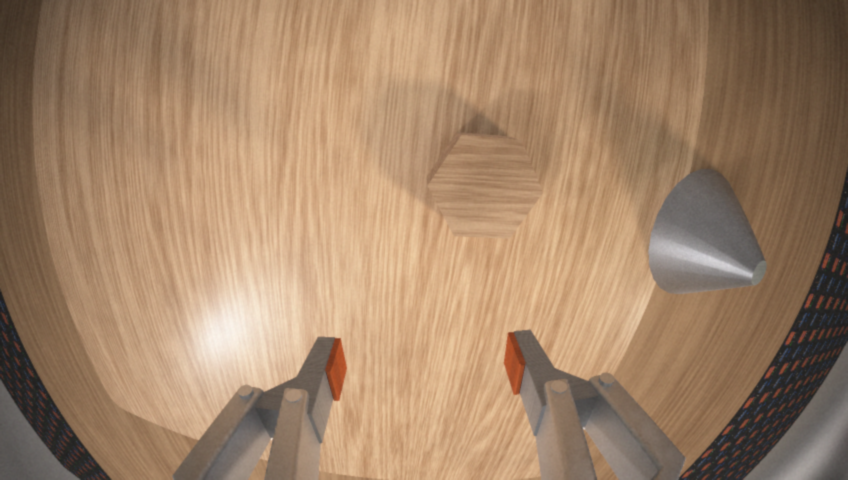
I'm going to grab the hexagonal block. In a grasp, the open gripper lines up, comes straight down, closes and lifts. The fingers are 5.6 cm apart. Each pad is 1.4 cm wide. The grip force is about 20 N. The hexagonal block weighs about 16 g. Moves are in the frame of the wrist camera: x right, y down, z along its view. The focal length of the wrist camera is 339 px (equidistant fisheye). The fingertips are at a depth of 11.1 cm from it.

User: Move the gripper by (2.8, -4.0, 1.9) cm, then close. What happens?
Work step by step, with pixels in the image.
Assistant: Open fingertips: (425, 238) and (562, 234)
Their height above the table: 2.6 cm
Way in: clear.
Between the pads: nothing. They close 0.8 cm short of it.
Answer: The fingers miss it, and close on air.

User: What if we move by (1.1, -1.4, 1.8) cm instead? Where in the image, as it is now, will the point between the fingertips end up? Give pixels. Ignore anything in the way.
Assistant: (453, 302)

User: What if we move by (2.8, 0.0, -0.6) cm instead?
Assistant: (510, 355)

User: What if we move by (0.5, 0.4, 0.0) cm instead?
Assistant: (439, 363)

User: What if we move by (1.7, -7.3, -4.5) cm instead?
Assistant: (505, 78)
